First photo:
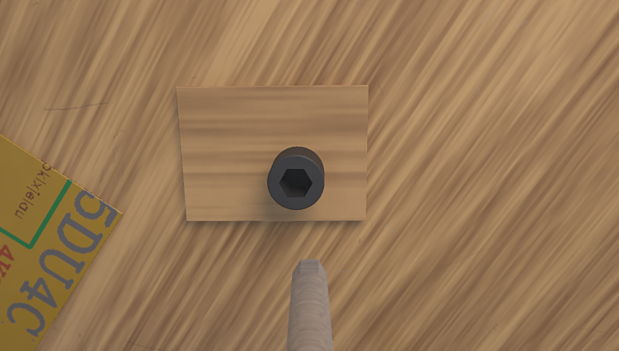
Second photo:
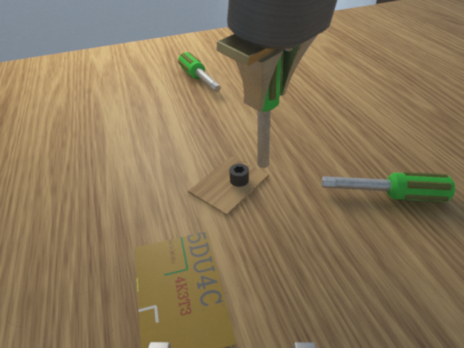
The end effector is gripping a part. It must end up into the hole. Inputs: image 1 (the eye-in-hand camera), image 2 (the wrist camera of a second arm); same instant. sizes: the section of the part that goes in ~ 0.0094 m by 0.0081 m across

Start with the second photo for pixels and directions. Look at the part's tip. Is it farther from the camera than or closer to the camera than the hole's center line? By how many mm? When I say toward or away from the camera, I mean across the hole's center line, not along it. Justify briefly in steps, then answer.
The second photo: tip at [263, 165], hole at [239, 169]
The first photo: tip at [309, 272], hole at [295, 183]
Let g be the gap along the axis, d the offset away from the second photo's camera, and s the offset to the right in the second photo
s ≈ 19.8 mm
In the second photo it looks 2.9 mm out along the axis: 0.75 g + 0.66 d - 0.03 s = 2.9
In the first photo it looks 23.2 mm out along the axis: 0.28 g - 0.72 d + 0.64 s = 23.2
Solving: g = 13.1 mm, d = -9.5 mm
Final answer: Closer, 9.5 mm
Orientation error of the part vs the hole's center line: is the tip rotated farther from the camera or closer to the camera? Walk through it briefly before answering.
Tip at [263, 165]
50 mm back along its center line: [264, 109]
If it were straight, that would be at [265, 111]
The difference has a component of 1.6 px farther from the camera
At about 0.76 px/mm, that's 1.6 / 0.76 = 2.1 mm
Its rear end leans asin(2.1 / 50) = 2° that way, so its tip points closer to the camera
Final answer: Closer
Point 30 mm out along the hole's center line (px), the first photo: [288, 219]
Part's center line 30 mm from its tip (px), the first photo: [309, 331]
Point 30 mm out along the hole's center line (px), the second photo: [238, 140]
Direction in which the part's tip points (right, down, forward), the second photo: [0.05, 0.77, 0.64]
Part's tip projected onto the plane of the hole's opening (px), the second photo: [262, 177]
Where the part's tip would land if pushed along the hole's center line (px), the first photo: [310, 252]
